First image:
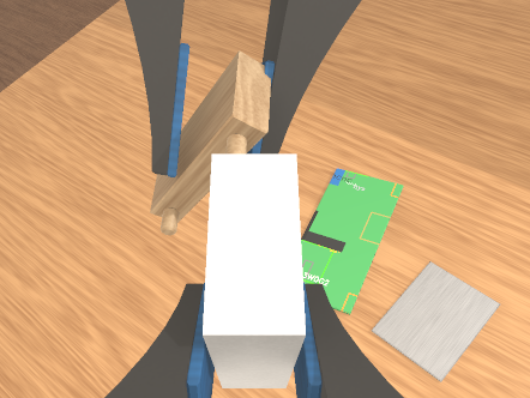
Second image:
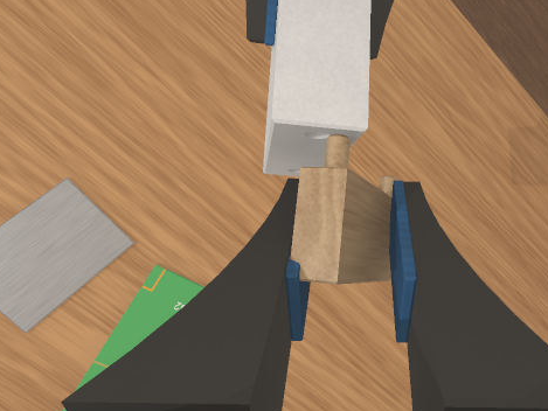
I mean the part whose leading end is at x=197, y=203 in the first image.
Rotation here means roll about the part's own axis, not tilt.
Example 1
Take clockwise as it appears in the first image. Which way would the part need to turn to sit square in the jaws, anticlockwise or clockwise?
anticlockwise
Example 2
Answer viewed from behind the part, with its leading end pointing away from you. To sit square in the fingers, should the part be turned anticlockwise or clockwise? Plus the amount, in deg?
20 deg clockwise
